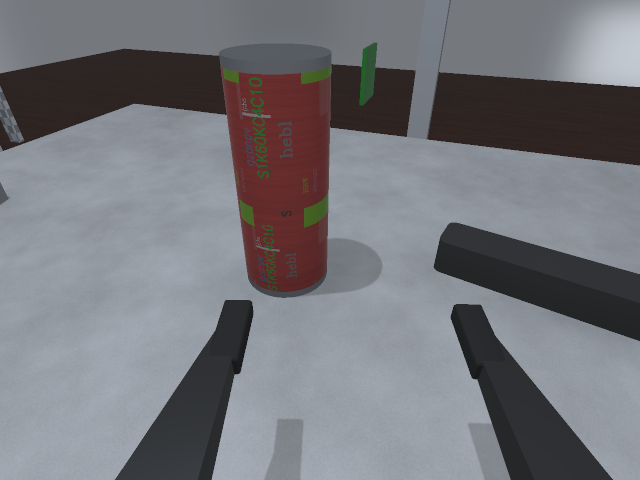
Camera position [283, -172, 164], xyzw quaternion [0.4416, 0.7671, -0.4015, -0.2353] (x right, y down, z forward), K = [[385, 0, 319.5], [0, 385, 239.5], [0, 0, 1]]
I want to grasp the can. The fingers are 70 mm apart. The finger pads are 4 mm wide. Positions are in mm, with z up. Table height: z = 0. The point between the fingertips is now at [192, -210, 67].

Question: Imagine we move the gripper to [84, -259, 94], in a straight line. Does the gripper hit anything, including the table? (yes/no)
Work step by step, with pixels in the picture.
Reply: Path of the gripper's tip: [352, 308] to [361, 125]
Height above the table: 67 mm to 94 mm
After 79 mm, a finger hits the can at [273, 163].
Answer: yes
